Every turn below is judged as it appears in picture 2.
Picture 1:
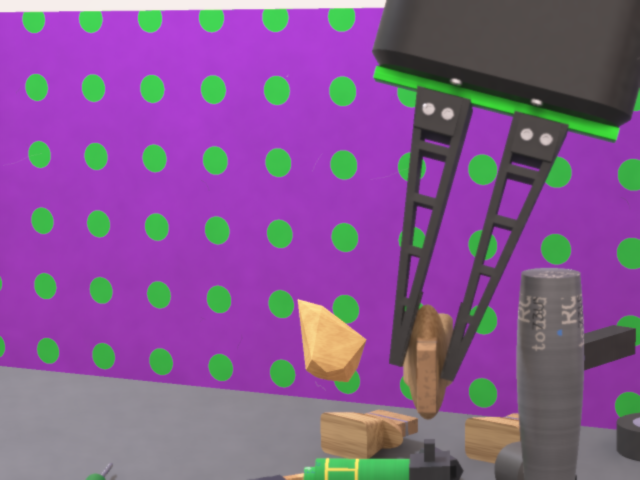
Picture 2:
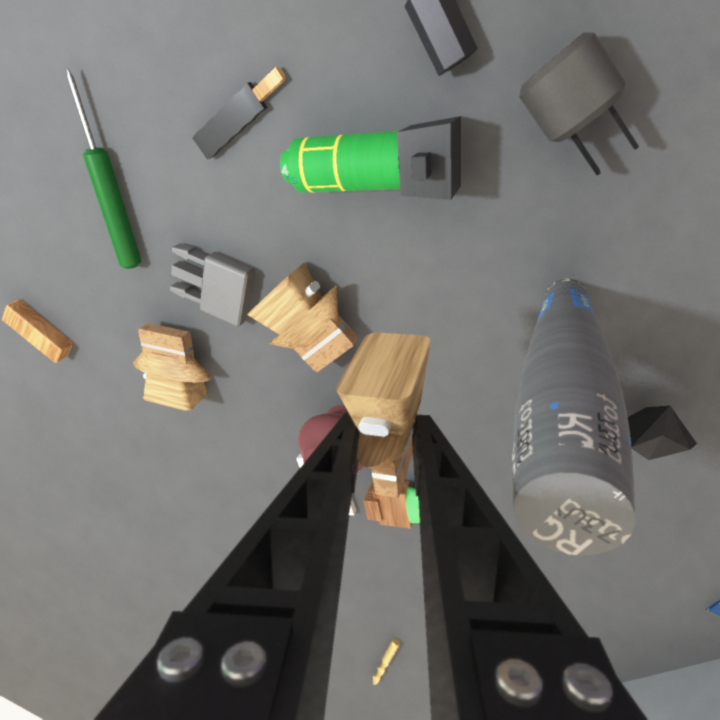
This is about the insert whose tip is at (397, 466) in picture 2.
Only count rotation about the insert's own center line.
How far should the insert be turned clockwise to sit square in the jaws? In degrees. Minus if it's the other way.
-14
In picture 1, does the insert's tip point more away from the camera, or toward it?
toward
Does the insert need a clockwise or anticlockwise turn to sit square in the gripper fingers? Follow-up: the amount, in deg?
14° anticlockwise
